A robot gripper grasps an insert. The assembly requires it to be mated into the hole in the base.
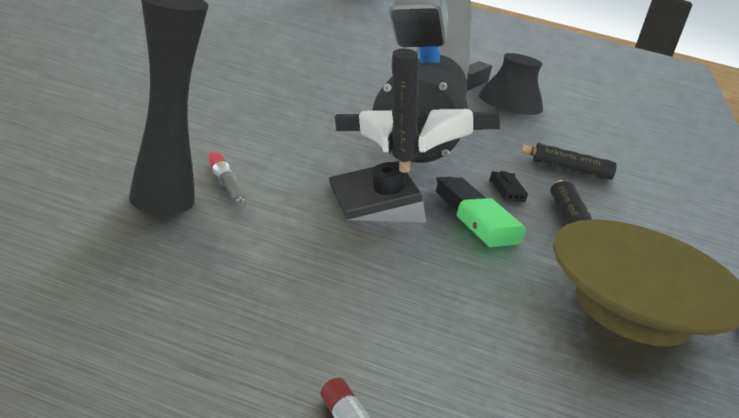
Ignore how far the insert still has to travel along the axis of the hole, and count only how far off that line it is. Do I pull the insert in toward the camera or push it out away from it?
Push it out away from the camera, 5 mm.

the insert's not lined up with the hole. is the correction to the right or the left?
to the left

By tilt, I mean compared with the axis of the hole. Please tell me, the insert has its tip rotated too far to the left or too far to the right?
Too far to the left.

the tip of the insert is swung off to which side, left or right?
left

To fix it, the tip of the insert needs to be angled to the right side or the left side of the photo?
It needs to be angled to the right side.
